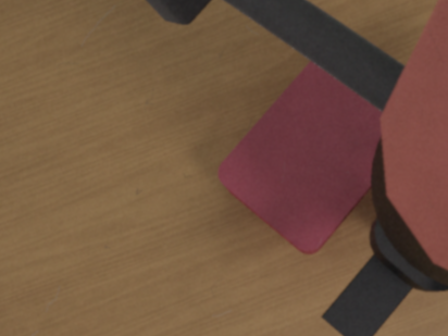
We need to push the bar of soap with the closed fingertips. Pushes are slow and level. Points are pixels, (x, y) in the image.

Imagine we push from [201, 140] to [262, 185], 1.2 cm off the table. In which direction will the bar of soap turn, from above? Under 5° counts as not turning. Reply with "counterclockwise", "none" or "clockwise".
counterclockwise
